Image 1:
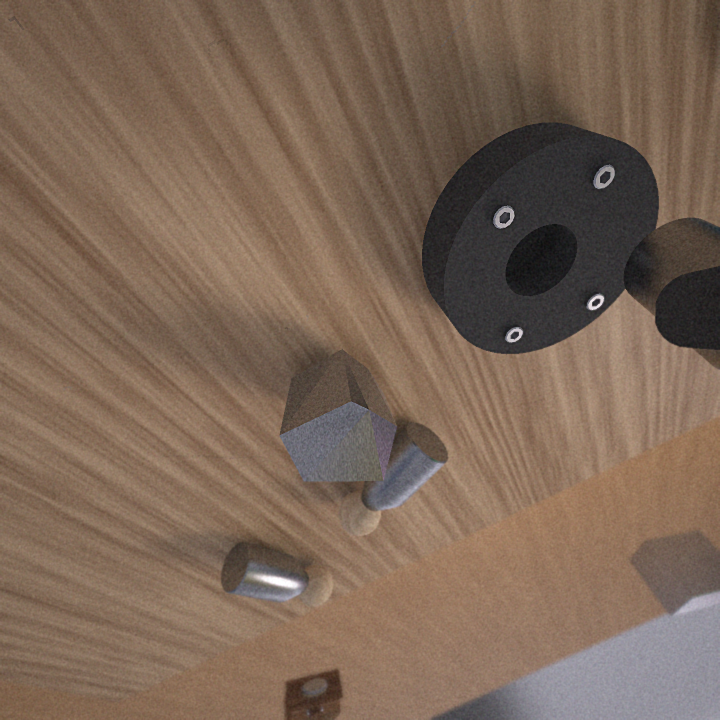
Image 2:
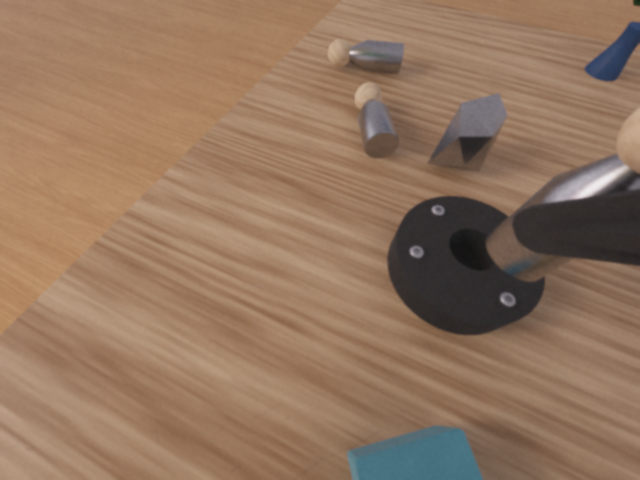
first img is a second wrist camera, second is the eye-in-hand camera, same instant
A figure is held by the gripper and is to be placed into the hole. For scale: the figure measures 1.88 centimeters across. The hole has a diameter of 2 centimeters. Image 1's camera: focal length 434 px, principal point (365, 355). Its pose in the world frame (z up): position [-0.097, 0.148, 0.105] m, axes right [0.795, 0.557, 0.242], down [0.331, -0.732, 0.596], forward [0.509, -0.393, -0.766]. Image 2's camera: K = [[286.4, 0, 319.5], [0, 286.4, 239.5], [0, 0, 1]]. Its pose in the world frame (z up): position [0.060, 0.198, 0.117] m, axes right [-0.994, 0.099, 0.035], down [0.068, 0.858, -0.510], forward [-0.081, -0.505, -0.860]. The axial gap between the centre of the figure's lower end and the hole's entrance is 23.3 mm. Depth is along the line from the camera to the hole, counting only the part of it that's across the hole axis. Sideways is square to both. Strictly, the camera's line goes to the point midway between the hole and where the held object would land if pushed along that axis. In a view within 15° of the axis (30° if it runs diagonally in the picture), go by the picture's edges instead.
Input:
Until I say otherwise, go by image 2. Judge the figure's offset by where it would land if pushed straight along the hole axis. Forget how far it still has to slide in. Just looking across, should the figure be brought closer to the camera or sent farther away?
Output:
farther away
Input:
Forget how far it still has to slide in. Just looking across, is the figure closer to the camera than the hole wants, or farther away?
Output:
closer
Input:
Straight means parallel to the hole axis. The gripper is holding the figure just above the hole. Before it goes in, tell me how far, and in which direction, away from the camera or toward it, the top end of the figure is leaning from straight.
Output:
10.9 degrees, away from the camera
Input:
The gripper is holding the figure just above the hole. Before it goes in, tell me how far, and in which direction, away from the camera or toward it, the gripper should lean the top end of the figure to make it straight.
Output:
10.9 degrees, toward the camera
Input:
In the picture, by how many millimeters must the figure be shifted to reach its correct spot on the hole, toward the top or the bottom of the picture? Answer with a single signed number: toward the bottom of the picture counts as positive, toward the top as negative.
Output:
-10.2 mm
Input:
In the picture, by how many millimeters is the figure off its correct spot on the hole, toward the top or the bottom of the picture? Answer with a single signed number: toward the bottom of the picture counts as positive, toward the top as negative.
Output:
+10.2 mm
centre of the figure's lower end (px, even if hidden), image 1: (668, 261)
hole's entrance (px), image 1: (541, 262)
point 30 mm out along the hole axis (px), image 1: (622, 325)
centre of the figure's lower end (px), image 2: (513, 255)
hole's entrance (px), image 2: (473, 248)
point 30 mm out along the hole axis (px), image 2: (519, 203)
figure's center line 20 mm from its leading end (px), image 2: (569, 214)
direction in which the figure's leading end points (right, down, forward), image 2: [-0.20, 0.58, 0.79]
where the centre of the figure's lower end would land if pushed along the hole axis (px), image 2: (476, 283)
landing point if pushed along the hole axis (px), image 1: (596, 221)
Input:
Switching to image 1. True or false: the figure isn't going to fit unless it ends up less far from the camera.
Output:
True
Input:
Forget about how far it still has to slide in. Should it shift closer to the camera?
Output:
Yes
